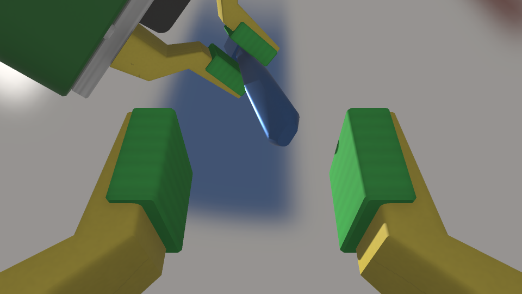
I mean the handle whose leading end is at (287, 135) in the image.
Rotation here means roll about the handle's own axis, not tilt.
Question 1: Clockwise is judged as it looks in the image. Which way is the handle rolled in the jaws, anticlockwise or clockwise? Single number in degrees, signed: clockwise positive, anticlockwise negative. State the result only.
-11
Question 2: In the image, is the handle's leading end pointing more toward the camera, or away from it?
Toward
